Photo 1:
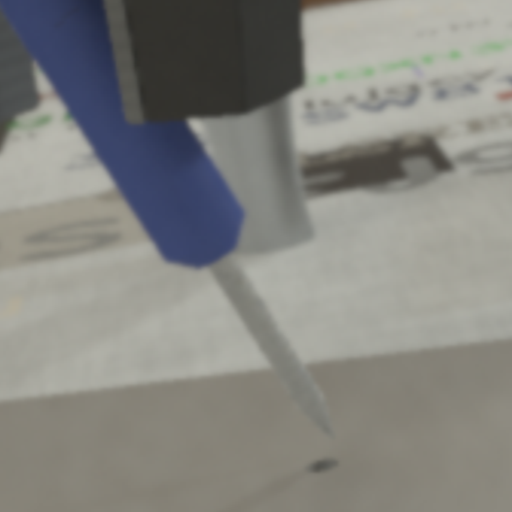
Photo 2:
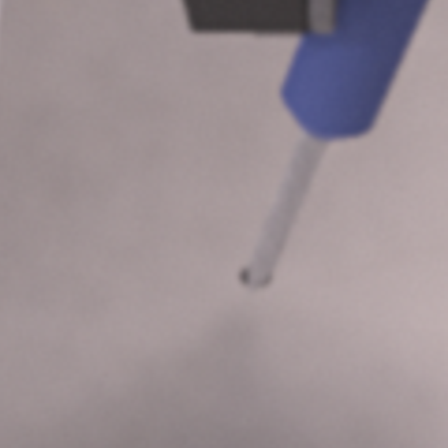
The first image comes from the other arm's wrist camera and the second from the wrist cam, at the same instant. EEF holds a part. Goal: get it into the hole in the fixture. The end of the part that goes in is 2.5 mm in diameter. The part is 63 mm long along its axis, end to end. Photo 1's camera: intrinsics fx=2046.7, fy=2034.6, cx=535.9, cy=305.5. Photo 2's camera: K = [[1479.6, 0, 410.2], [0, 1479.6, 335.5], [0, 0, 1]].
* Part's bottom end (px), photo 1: (333, 438)
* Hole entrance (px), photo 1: (322, 465)
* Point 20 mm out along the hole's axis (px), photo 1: (277, 245)
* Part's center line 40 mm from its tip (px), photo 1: (83, 46)
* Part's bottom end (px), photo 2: (250, 293)
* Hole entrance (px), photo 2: (255, 276)
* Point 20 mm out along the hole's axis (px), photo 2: (243, 103)
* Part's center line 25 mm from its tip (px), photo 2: (344, 67)
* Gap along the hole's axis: 1 mm
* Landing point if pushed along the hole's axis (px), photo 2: (250, 302)
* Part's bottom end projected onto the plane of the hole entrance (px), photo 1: (336, 451)
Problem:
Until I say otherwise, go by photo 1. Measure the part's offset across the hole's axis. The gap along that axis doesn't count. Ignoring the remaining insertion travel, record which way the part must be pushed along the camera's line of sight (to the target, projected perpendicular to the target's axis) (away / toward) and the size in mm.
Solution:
Toward, 3 mm
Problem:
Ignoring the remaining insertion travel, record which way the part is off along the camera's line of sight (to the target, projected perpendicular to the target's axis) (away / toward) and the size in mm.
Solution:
Away, 3 mm
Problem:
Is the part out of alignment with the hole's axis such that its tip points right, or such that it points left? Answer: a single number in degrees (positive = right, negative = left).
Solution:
20
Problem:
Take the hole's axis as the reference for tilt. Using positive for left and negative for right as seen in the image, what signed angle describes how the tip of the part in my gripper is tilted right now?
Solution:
-20°
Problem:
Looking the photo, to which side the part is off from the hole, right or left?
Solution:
Right
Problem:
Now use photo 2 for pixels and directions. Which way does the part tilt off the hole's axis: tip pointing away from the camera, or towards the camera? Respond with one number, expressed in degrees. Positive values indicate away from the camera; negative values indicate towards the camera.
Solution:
-3
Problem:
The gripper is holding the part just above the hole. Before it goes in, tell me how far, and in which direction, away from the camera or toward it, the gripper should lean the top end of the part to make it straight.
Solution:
3 degrees, toward the camera
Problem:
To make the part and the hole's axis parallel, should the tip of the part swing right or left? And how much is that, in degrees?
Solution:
Right, 20°
